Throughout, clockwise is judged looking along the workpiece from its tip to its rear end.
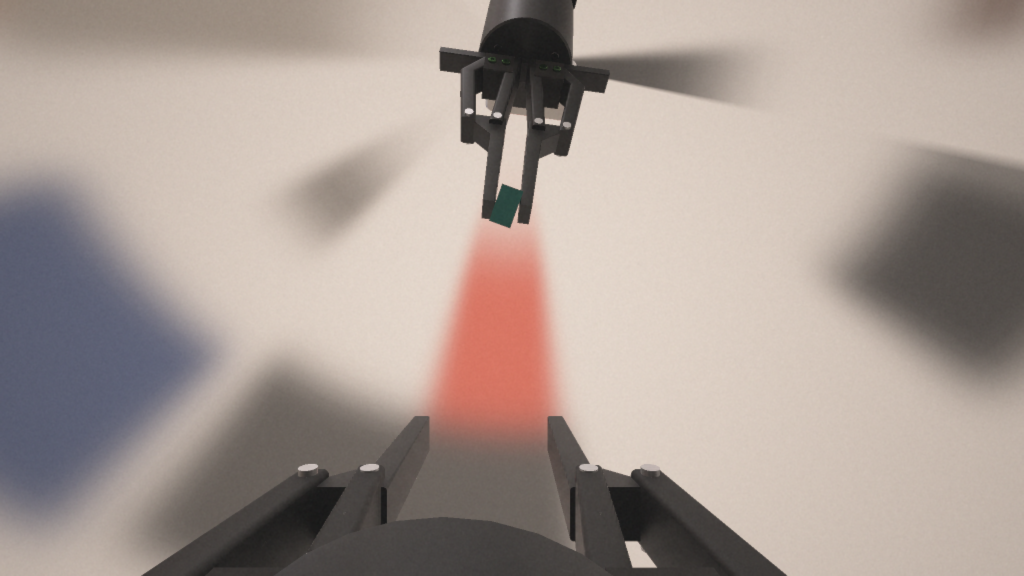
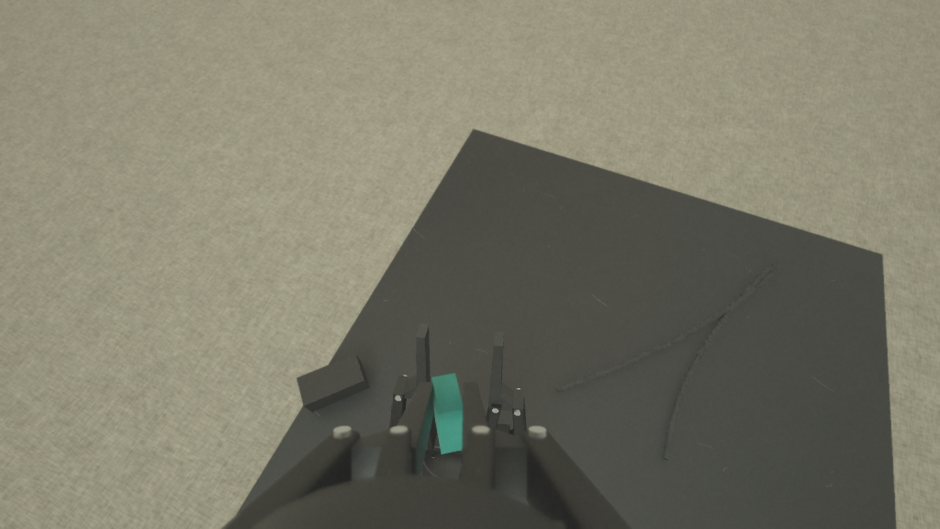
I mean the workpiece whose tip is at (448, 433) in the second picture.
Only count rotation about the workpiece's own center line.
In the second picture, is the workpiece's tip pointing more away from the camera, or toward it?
away
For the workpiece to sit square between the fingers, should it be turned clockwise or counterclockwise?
counterclockwise
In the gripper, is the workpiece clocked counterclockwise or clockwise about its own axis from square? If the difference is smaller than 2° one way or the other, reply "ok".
clockwise
